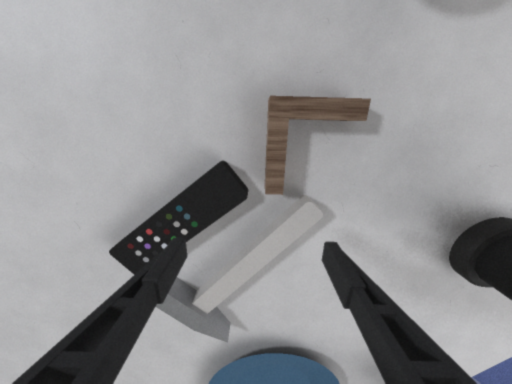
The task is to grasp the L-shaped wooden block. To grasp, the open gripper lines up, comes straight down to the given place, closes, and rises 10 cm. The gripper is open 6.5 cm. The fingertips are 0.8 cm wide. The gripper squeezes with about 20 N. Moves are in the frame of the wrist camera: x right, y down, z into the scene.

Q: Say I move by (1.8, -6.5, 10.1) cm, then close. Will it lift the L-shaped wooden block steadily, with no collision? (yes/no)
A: yes

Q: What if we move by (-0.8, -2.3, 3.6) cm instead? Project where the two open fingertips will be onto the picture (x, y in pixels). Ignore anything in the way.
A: (194, 196) and (292, 199)

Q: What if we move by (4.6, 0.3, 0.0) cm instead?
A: (282, 253) and (418, 257)

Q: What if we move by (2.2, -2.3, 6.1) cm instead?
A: (241, 196) and (323, 198)

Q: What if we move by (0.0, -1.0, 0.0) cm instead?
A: (187, 226) and (322, 230)

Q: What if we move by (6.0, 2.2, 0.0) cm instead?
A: (312, 294) and (448, 297)

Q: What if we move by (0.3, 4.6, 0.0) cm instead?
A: (193, 342) and (328, 346)

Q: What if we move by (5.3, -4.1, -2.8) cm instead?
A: (316, 148) and (508, 153)
